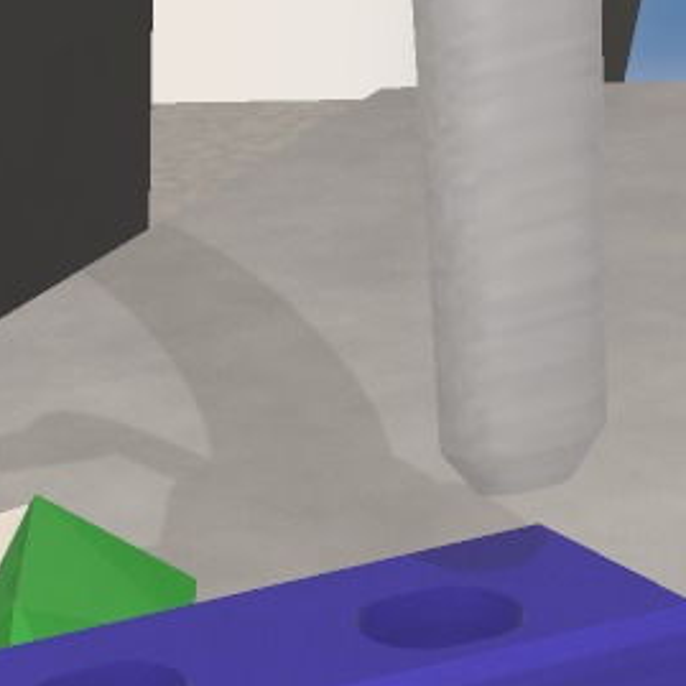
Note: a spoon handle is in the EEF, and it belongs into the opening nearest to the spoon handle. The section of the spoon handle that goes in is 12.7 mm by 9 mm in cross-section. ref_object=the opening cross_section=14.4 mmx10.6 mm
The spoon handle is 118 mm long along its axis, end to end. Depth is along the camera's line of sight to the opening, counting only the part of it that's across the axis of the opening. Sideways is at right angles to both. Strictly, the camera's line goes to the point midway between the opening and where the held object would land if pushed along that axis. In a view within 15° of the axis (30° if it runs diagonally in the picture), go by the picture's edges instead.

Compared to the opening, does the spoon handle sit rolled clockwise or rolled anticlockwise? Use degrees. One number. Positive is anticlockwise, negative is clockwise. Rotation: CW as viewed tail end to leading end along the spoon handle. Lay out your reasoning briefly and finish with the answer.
Across its leading end, its midline runs from [478, 494] to [568, 472]
Matched to the opening, that would run from [481, 495] to [565, 471]
So it's rolled about 6° clockwise
=> -6
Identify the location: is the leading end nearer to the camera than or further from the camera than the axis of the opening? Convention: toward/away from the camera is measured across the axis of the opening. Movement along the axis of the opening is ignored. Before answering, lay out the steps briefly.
Leading end at [523, 483], opening at [438, 616]
Gap along the axis ≈ 11.1 mm
Pushed straight in, it lands at [506, 600]
Its miss has a component of 19.7 px further from the camera
Scale that way ≈ 5.04 px/mm
Offset = 19.7 / 5.04 = 3.9 mm
=> further
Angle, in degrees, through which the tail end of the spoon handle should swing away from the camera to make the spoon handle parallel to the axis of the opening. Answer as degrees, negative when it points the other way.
-7
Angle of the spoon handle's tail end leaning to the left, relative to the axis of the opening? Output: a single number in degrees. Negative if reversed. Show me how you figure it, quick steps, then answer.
Leading end at [523, 483]
30 mm back along its center line: [508, 102]
If it were straight, that would be at [581, 93]
The difference has a component of 72.8 px to the left
At about 15.39 px/mm, that's 72.8 / 15.39 = 4.7 mm
Its tail end leans asin(4.7 / 30) = 9° that way, so its leading end points to the right
=> 9
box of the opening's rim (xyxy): [354, 586, 524, 649]
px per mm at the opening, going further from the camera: 5.1
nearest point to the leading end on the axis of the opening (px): [452, 500]
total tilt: 12 degrees
